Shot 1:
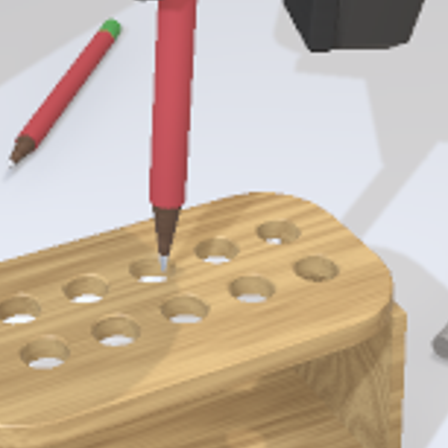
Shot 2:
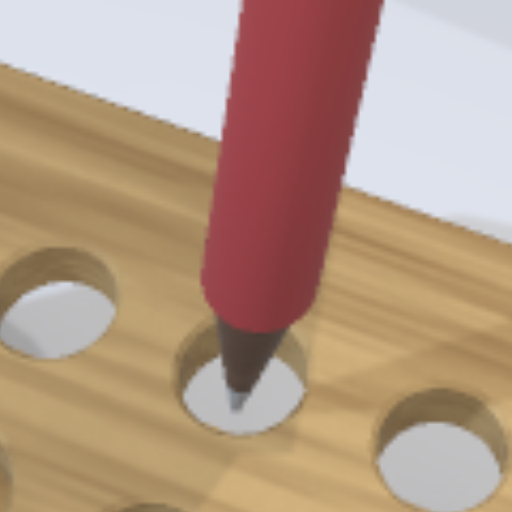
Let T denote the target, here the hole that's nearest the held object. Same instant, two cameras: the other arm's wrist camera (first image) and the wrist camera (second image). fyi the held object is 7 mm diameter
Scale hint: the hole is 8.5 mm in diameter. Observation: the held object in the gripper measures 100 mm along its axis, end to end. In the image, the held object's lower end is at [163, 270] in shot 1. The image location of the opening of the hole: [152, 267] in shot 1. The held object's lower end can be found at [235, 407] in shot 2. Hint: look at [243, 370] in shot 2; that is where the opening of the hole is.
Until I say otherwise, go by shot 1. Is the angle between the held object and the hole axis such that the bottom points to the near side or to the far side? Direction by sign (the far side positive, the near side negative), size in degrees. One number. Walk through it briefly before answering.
Bottom at [163, 270]
50 mm back along its center line: [175, 34]
If it were straight, that would be at [152, 41]
The difference has a component of 7.5 px to the far side
At about 2.4 px/mm, that's 7.5 / 2.4 = 3.1 mm
Its rear end leans asin(3.1 / 50) = 4° that way, so its bottom points to the near side
Answer: -4
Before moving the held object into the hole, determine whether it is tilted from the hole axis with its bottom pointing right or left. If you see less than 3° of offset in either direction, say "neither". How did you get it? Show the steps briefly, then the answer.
Bottom at [163, 270]
50 mm back along its center line: [175, 34]
If it were straight, that would be at [152, 41]
The difference has a component of 23.3 px right
At about 5.56 px/mm, that's 23.3 / 5.56 = 4.2 mm
Its rear end leans asin(4.2 / 50) = 5° that way, so its bottom points left
Answer: left
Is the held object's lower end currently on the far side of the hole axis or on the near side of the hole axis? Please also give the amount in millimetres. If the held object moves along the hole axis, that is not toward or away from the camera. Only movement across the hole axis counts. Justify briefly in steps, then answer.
Shot 1: bottom at [163, 270], hole at [152, 267]
Shot 2: bottom at [235, 407], hole at [243, 370]
Let g be the gap along the axis, d the offset away from shot 1's camera, and s the offset to the right in shot 1
s ≈ 2.1 mm
In shot 1 it looks -0.6 mm out along the axis: 0.81 g + 0.58 d = -0.6
In shot 2 it looks -0.5 mm across the axis (right is positive): 0.77 d + 0.64 s = -0.5
Solving: g = 1.0 mm, d = -2.4 mm
Answer: near side, 2.4 mm
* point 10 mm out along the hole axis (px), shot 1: [150, 225]
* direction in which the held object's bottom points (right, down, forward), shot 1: [-0.01, 0.94, 0.34]
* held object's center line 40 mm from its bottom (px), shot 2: [307, 26]
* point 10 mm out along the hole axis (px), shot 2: [242, 287]
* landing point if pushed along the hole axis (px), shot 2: [235, 415]
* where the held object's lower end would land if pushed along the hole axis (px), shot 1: [163, 275]
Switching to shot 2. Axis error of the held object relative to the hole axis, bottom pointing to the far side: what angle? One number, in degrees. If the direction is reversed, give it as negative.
1
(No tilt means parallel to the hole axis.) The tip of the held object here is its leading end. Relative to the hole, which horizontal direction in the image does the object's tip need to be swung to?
Right
